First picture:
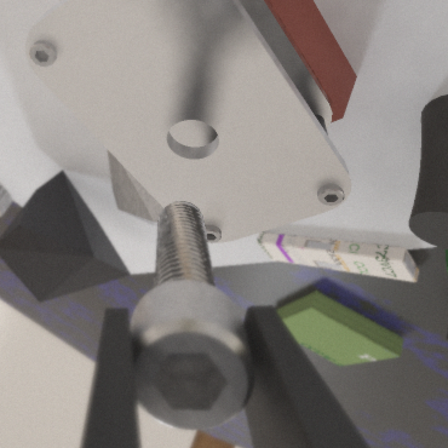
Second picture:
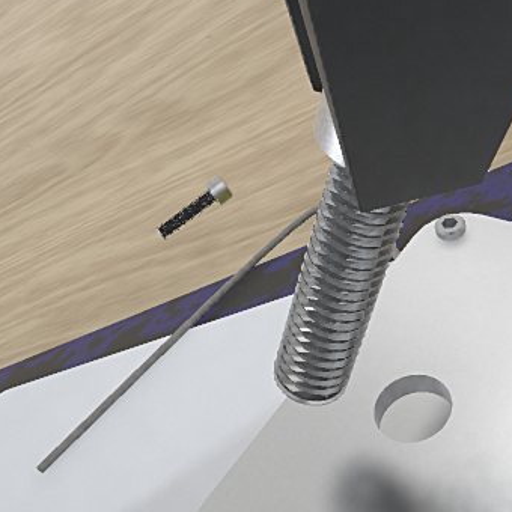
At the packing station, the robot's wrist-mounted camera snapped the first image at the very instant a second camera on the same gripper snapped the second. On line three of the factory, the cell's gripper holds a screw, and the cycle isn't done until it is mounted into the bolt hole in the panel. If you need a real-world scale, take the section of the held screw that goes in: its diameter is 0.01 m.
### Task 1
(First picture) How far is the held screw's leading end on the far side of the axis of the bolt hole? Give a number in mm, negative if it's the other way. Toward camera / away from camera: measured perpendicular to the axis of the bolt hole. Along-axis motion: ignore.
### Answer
12
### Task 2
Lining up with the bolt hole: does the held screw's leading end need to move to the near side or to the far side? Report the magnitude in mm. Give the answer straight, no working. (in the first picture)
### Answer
12 mm to the near side
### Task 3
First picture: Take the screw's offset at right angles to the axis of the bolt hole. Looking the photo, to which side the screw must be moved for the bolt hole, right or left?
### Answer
Right
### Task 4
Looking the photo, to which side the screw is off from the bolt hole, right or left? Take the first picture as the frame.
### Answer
Left
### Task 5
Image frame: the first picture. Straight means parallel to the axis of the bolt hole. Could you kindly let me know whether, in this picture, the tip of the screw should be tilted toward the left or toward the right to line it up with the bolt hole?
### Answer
The tip should be tilted toward the right.
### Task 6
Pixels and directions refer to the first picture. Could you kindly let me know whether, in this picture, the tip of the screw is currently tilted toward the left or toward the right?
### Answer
The tip is tilted toward the left.
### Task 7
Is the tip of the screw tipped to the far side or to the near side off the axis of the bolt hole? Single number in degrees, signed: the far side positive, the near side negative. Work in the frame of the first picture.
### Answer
27
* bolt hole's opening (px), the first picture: (192, 140)
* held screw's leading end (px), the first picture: (181, 222)
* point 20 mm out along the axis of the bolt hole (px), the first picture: (186, 210)
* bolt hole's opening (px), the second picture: (412, 407)
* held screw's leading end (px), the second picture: (309, 377)
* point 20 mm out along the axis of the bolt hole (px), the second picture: (385, 311)
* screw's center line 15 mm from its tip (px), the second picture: (336, 291)
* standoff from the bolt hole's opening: 13 mm
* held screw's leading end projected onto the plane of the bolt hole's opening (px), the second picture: (333, 437)
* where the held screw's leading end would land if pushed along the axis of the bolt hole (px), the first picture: (185, 177)
